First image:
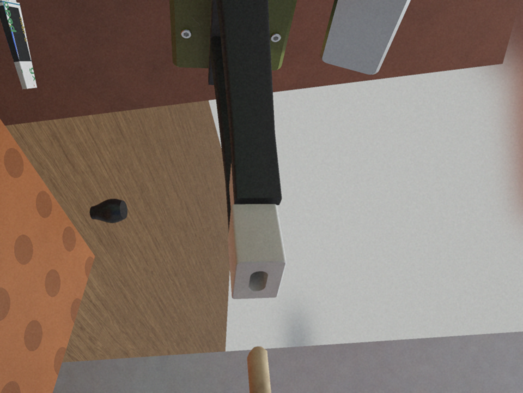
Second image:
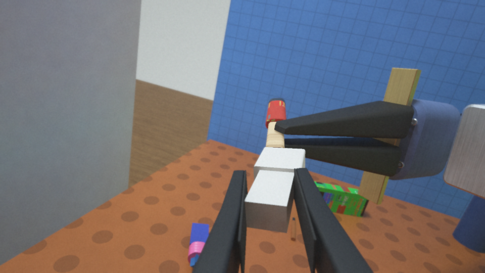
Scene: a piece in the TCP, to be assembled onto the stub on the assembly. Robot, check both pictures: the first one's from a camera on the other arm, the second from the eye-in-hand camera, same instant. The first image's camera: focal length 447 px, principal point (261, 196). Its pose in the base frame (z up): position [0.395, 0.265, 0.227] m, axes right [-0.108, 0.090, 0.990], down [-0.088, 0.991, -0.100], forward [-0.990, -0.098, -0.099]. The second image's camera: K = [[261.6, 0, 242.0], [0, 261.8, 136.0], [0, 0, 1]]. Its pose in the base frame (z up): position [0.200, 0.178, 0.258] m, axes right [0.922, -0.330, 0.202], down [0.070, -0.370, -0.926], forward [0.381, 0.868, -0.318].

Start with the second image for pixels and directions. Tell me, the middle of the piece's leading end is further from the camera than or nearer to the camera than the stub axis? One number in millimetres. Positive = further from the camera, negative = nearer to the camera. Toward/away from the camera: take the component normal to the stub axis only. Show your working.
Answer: The second image: leading end at (284, 161), stub at (275, 149)
The first image: leading end at (258, 281), stub at (256, 350)
Let g be the gap along the axis, d the offset away from the second image's camera, and s the offset to the right in the second image
s ≈ 4.8 mm
In the second image it looks 5.5 mm out along the axis: 0.4 g + 0.92 d - 0.04 s = 5.5
In the first image it looks 18.3 mm out along the axis: 0.97 g + 0.03 d + 0.24 s = 18.3
Solving: g = 17.7 mm, d = -1.5 mm
Answer: -1.5
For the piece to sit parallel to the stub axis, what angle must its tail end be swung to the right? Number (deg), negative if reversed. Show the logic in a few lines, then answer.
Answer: Leading end at (284, 161)
30 mm back along its center line: (272, 195)
If it were straight, that would be at (285, 196)
The difference has a component of 12.9 px to the left
At about 2.69 px/mm, that's 12.9 / 2.69 = 4.8 mm
Its tail end leans asin(4.8 / 30) = 9° that way, so its leading end points to the right
Answer: 9
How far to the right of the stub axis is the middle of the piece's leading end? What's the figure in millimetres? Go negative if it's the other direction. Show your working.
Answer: Leading end at (284, 161), stub at (275, 149)
Gap along the axis ≈ 17.7 mm
Pushed straight on, it lands at (283, 146)
Its miss has a component of 8.8 px to the right
Scale that way ≈ 1.85 px/mm
Offset = 8.8 / 1.85 = 4.8 mm
Answer: 4.8
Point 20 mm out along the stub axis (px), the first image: (250, 280)
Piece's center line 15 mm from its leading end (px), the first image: (253, 238)
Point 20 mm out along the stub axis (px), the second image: (274, 166)
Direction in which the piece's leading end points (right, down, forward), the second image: [0.29, -0.35, 0.89]
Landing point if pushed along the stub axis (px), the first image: (264, 345)
